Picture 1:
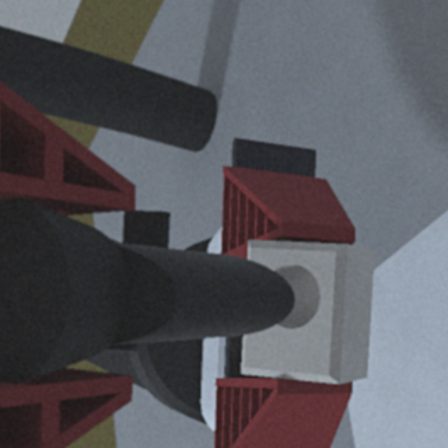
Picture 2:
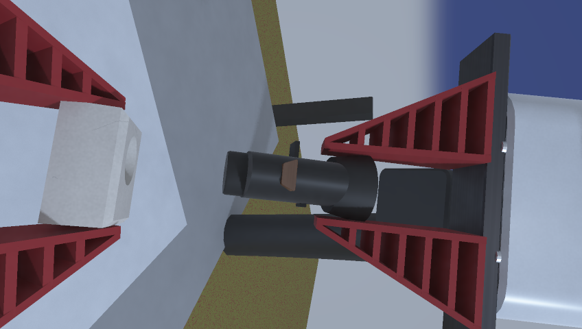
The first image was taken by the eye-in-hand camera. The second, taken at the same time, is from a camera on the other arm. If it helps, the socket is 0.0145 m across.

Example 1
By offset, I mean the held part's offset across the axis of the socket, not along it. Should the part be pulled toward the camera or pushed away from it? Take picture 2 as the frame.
pulled
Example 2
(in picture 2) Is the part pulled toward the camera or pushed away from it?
pushed
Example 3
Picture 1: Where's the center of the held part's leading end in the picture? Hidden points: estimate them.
(230, 295)
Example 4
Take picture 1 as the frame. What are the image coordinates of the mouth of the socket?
(291, 296)
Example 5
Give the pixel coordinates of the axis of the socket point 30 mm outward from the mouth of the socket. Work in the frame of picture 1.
(203, 294)
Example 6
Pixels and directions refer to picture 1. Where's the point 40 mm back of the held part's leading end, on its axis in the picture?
(44, 291)
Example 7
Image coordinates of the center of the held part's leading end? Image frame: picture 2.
(225, 172)
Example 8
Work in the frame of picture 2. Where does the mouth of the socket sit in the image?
(131, 160)
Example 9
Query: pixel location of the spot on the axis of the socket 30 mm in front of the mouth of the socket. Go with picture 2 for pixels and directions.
(233, 172)
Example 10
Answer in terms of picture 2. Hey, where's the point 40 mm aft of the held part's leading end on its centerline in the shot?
(340, 186)
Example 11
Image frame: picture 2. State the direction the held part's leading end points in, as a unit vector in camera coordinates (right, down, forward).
[-0.96, -0.12, -0.24]
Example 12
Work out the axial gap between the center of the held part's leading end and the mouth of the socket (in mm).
27.5 mm
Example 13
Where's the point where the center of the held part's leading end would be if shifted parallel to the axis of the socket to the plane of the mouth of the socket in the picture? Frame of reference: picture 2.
(133, 161)
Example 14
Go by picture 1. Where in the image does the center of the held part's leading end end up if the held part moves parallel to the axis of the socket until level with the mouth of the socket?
(306, 296)
